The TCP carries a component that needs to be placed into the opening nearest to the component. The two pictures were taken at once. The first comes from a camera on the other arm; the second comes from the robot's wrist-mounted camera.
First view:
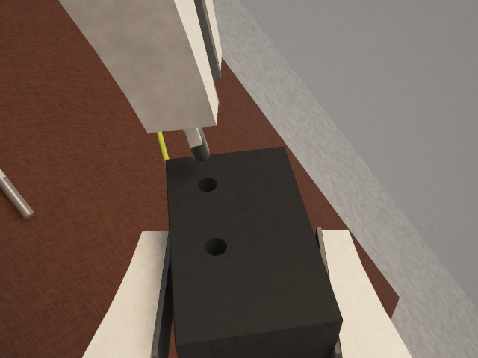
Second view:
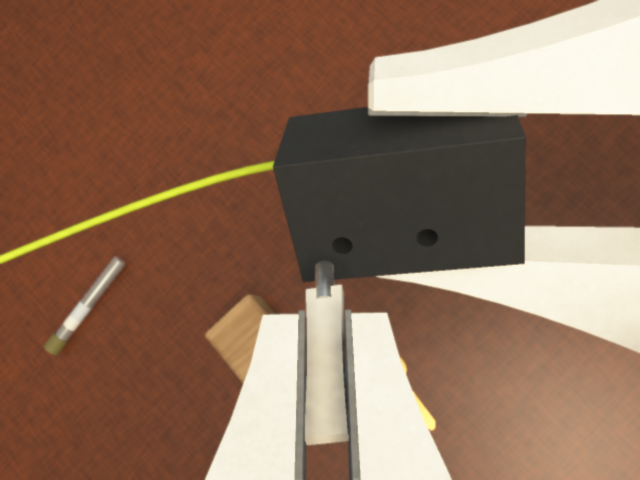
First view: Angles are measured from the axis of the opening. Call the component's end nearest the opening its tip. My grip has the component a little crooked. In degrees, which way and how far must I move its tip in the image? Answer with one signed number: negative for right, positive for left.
9°
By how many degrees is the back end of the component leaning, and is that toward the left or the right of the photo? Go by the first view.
9°, toward the left.
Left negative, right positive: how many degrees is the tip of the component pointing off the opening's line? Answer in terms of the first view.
9°
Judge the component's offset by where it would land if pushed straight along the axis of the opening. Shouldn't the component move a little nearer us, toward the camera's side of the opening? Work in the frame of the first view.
Yes
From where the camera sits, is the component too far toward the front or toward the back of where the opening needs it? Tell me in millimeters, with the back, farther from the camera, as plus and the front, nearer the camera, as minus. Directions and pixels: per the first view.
+4 mm
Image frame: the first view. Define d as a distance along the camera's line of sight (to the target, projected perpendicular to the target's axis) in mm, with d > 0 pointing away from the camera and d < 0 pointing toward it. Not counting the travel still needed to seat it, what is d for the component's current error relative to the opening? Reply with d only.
4
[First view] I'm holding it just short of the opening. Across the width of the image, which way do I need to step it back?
To the right.
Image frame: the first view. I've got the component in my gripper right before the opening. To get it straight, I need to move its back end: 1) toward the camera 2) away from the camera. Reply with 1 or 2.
2
